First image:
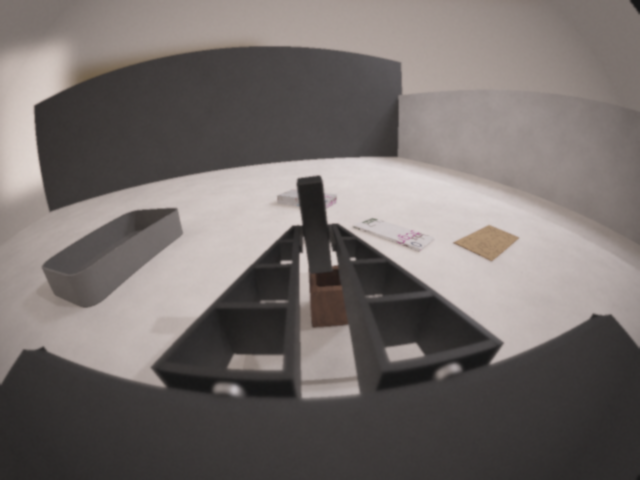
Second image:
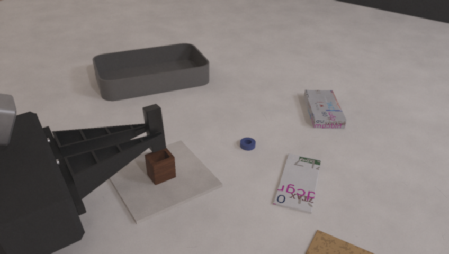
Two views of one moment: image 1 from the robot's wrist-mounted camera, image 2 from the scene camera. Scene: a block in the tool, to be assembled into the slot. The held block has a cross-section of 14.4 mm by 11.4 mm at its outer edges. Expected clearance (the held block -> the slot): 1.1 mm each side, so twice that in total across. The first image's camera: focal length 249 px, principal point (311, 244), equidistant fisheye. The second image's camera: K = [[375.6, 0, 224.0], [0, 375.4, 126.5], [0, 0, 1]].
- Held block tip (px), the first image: (320, 265)
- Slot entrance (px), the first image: (328, 277)
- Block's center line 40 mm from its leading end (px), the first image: (310, 187)
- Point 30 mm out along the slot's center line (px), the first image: (328, 222)
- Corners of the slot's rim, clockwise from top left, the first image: (314, 269), (339, 268), (344, 285), (316, 287)
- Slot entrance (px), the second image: (159, 156)
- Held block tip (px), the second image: (157, 148)
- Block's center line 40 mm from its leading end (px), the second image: (152, 111)
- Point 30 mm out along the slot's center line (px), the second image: (157, 130)
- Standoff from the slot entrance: 6.9 mm
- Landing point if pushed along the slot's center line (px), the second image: (158, 153)
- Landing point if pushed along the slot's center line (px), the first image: (320, 277)
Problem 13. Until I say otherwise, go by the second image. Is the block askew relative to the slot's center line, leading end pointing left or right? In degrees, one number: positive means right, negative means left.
+2.1
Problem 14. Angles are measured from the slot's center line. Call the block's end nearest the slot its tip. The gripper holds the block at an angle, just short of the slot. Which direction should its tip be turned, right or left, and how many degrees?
Left, 2.1 degrees
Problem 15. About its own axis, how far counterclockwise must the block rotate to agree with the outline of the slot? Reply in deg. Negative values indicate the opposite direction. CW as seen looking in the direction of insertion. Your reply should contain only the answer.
+0.9
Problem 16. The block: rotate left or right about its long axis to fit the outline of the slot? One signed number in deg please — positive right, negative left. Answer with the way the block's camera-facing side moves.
+0.9
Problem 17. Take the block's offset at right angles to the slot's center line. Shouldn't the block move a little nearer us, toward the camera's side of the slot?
Yes
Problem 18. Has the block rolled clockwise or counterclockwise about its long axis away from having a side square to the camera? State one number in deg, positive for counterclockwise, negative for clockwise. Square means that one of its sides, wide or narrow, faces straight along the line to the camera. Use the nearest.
+19.3
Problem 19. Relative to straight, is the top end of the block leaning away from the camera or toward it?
It leans 4.7 degrees away from the camera.
